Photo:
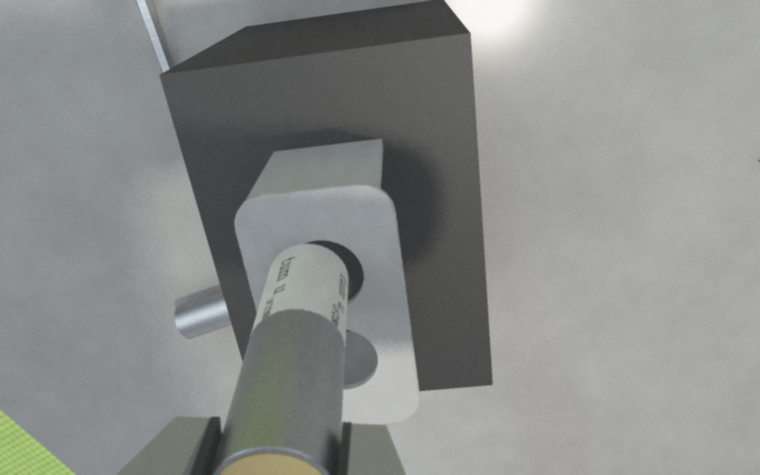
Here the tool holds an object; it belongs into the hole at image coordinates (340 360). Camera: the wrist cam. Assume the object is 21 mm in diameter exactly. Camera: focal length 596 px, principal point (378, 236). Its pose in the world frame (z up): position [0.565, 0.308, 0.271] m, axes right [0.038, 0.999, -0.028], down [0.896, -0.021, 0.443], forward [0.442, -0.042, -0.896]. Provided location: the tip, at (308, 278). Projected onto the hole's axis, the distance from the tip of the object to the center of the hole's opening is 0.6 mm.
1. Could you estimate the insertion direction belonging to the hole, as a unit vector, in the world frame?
[0.00, 0.00, -1.00]

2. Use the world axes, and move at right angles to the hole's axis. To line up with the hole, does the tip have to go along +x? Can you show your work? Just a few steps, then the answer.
Move right ≈ 12.7 mm, along [0.23, 0.97, 0.00]
Move to the far side ≈ 25.3 mm, along [0.97, -0.23, 0.00]
x: 12.7 × 0.23 + 25.3 × 0.97 = 27.5 mm
=> yes

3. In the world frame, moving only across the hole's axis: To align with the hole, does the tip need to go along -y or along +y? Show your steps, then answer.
Move right ≈ 12.7 mm, along [0.23, 0.97, 0.00]
Move to the far side ≈ 25.3 mm, along [0.97, -0.23, 0.00]
y: 12.7 × 0.97 + 25.3 × -0.23 = 6.5 mm
=> +y

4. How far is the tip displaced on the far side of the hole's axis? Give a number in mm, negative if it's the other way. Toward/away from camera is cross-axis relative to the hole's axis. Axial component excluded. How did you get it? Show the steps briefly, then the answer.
Tip at (308, 278), hole at (340, 360)
Gap along the axis ≈ 0.6 mm
Pushed straight in, it lands at (309, 277)
Its miss has a component of 75.9 px to the near side
Scale that way ≈ 3.0 px/mm
Offset = 75.9 / 3.0 = 25.3 mm
=> -25.3

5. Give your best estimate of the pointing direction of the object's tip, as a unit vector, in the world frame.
[0.01, -0.05, -1.00]

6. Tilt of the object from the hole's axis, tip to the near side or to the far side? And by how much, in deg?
1 degree to the far side

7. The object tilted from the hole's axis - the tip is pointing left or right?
left
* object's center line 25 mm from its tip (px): (299, 333)
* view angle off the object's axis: 30 degrees
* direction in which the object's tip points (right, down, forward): [-0.02, -0.44, 0.90]
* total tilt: 3 degrees
